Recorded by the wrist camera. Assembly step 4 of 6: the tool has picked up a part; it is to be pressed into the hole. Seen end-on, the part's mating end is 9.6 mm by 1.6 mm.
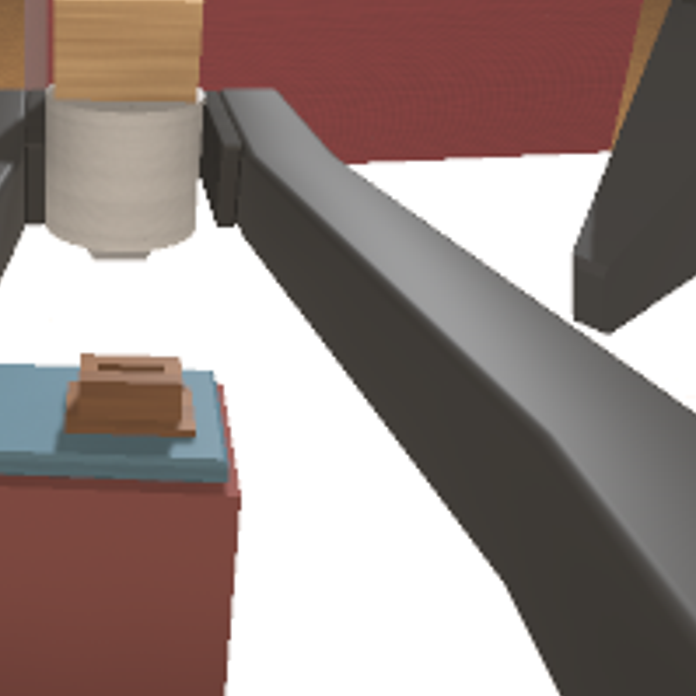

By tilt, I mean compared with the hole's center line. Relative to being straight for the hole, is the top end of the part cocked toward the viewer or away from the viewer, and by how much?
Toward the viewer, 2°
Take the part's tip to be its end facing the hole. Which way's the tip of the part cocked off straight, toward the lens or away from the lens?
Away
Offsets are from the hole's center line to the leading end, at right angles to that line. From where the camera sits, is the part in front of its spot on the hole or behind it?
behind
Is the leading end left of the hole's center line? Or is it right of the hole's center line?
left
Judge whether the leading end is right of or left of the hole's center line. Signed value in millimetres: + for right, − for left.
-2.1
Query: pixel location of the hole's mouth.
(130, 368)
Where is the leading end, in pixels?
(119, 258)
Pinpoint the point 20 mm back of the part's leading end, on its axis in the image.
(123, 130)
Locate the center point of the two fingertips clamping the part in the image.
(121, 126)
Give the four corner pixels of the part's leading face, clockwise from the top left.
(92, 255), (145, 256), (145, 261), (92, 259)
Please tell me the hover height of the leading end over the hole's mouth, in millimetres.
16.4
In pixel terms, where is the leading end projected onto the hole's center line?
(133, 269)
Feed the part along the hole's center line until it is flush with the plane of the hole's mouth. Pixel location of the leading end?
(117, 355)
